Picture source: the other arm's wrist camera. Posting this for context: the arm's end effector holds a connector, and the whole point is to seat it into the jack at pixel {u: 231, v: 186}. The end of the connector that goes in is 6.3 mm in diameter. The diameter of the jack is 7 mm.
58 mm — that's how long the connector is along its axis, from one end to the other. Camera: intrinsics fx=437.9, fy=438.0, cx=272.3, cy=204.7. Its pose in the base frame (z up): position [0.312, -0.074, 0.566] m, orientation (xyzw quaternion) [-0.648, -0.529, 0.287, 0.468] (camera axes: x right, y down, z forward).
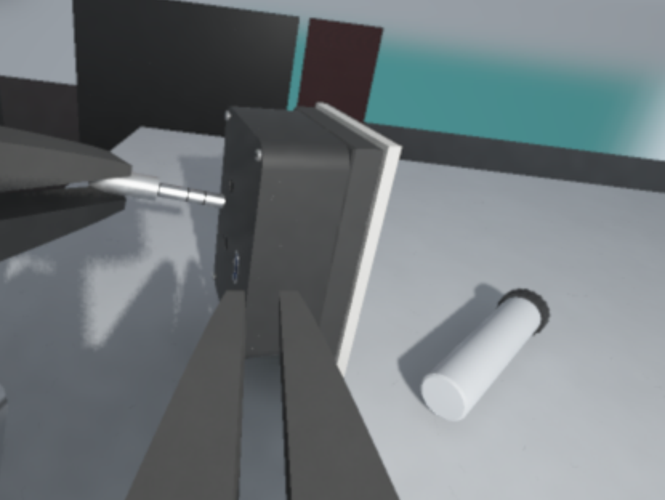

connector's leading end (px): (224, 201)
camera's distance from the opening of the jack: 21.6 cm
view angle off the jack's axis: 78 deg
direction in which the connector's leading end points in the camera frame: [0.94, 0.18, 0.30]
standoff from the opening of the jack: 6.5 mm
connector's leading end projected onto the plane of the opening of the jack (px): (238, 201)

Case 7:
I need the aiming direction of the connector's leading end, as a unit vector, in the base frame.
[0.07, 0.98, -0.17]

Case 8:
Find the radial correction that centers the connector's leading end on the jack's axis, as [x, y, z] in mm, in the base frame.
[-16.7, 0.0, 0.7]

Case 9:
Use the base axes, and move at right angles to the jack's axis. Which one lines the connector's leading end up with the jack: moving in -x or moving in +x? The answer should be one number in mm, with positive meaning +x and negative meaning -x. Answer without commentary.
-16.7

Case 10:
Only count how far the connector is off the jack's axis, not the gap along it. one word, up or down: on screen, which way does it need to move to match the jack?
up

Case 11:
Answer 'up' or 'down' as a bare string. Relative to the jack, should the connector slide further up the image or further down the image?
up

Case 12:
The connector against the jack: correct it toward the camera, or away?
away

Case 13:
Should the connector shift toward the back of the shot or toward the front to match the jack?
Toward the back
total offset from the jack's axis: 16.7 mm
